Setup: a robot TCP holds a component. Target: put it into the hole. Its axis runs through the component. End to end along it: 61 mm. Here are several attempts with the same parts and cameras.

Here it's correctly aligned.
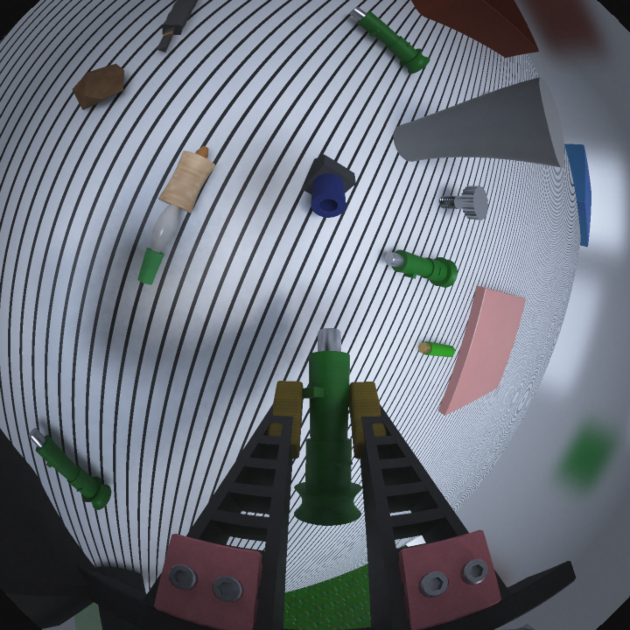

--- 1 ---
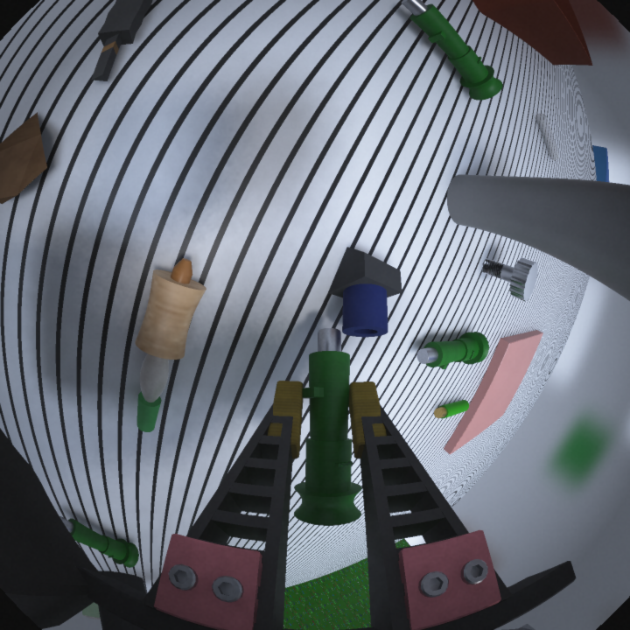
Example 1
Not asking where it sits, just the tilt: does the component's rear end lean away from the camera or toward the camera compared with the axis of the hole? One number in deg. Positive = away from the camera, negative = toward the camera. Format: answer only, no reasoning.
-5.2

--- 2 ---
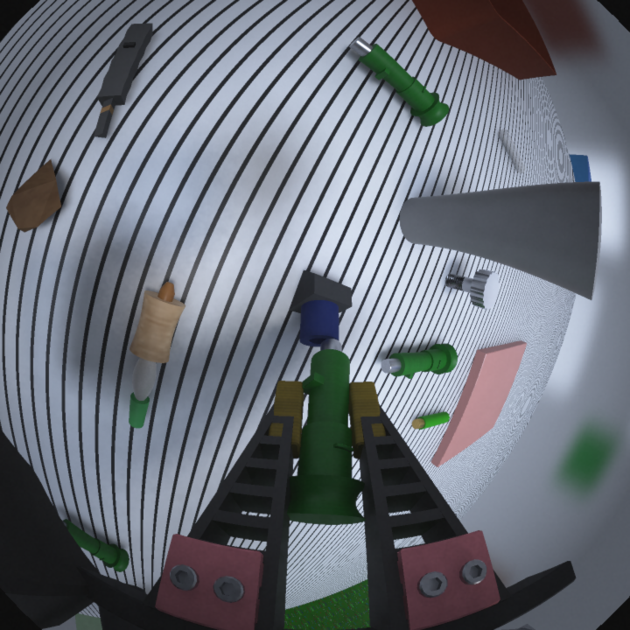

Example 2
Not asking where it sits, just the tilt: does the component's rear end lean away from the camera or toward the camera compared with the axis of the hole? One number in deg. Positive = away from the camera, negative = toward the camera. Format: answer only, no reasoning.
-29.0

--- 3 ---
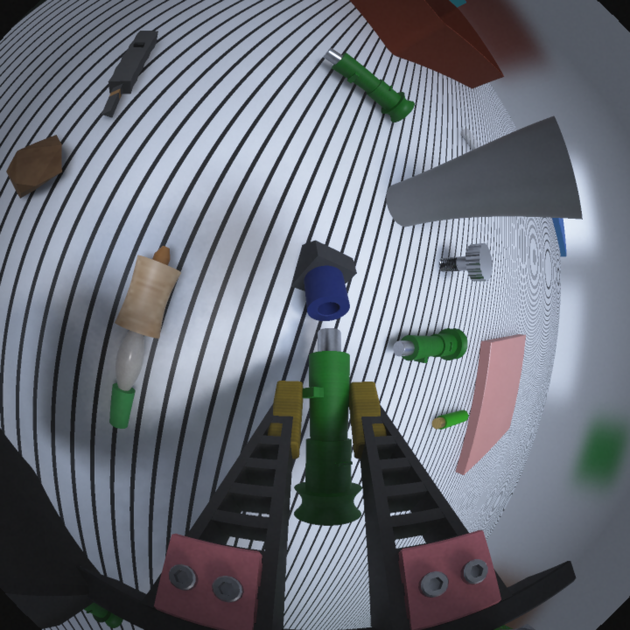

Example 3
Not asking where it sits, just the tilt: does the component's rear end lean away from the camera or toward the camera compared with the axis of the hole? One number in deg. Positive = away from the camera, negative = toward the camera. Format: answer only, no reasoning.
10.8

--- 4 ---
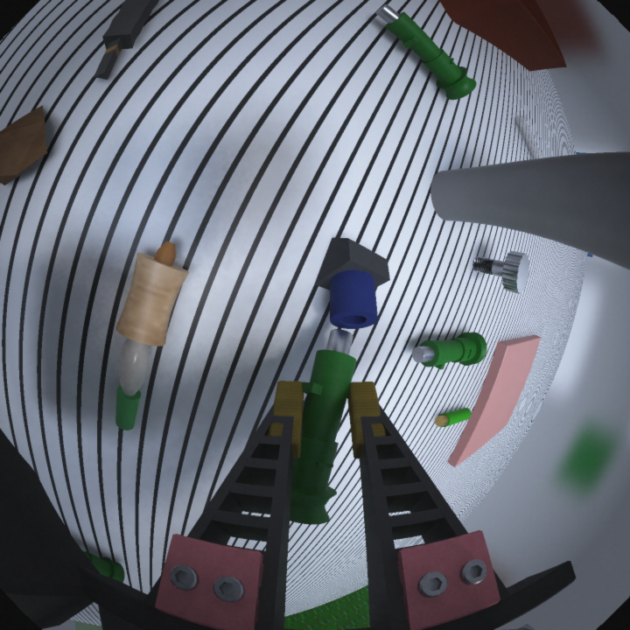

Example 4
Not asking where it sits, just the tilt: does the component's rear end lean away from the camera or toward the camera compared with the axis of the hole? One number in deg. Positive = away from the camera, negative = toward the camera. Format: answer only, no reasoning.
-1.8

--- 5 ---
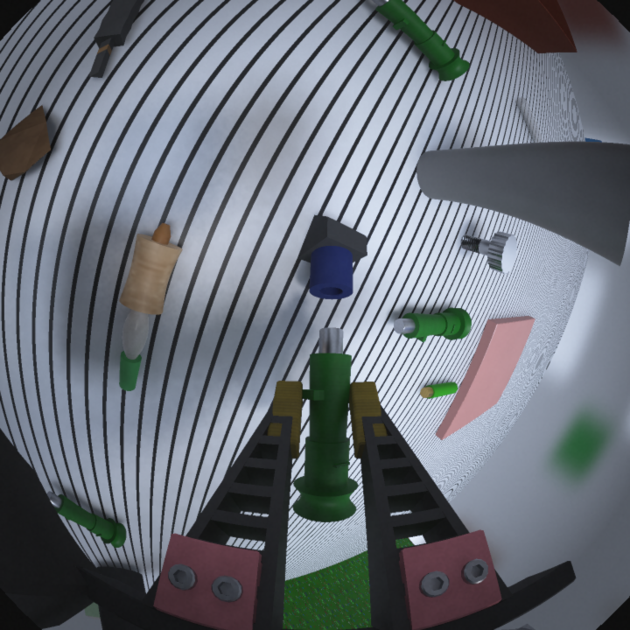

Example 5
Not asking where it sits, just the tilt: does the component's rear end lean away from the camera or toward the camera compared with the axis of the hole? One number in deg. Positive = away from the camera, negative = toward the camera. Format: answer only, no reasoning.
1.5

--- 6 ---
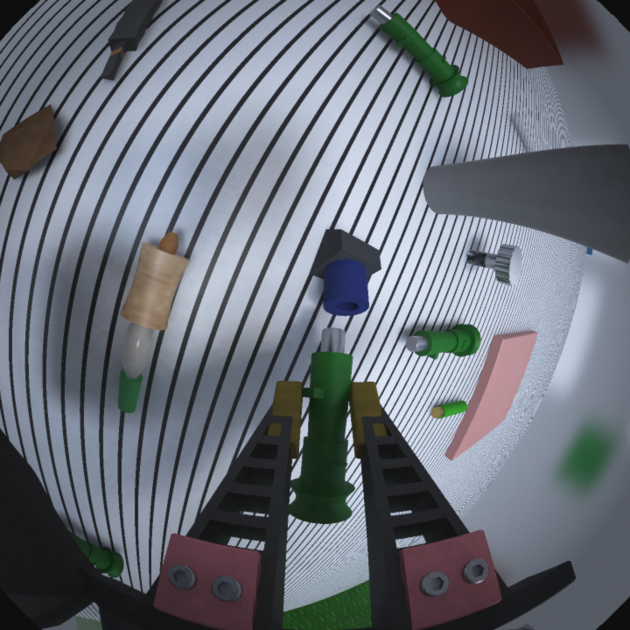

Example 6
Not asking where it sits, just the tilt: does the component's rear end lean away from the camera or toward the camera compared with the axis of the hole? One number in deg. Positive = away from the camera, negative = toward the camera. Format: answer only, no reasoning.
3.8

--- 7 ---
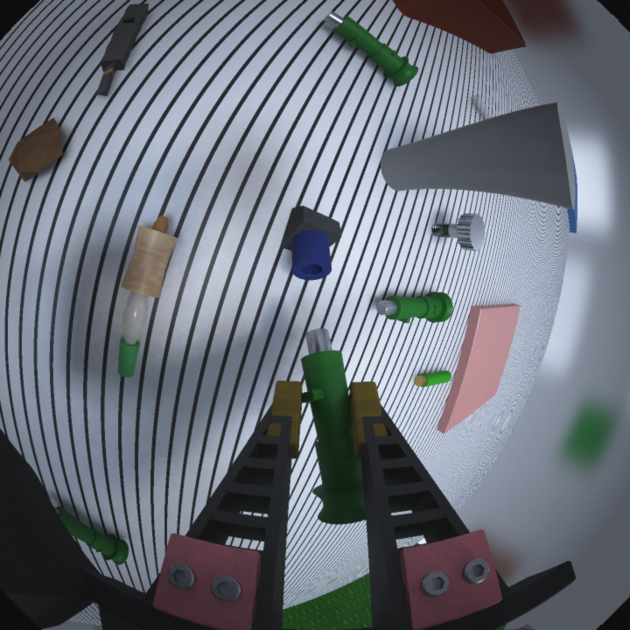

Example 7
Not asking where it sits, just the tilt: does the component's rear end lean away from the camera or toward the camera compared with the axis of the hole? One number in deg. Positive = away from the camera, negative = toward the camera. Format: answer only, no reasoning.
0.3
